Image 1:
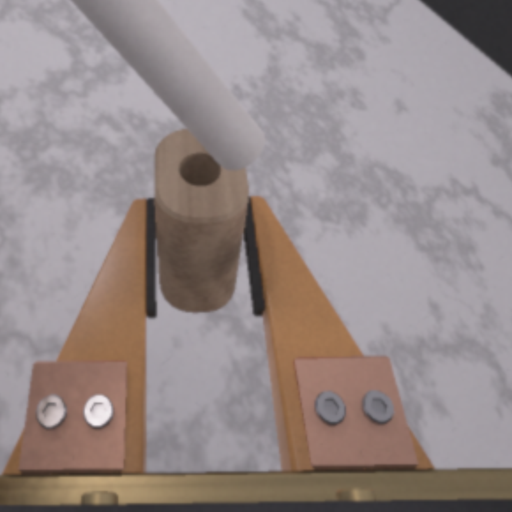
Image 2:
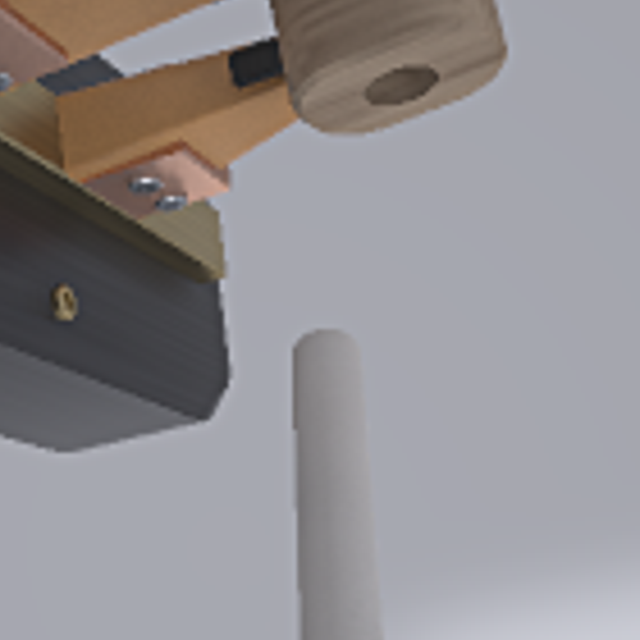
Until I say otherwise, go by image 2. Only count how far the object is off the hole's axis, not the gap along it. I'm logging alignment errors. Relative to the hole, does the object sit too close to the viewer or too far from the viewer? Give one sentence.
It sits too far from the viewer.
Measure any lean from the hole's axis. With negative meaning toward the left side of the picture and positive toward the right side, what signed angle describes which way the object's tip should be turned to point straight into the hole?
-4°
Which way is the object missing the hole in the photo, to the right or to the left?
It's missing it to the left.
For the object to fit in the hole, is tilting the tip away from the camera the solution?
No
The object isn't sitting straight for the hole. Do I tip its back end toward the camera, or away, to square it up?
Away
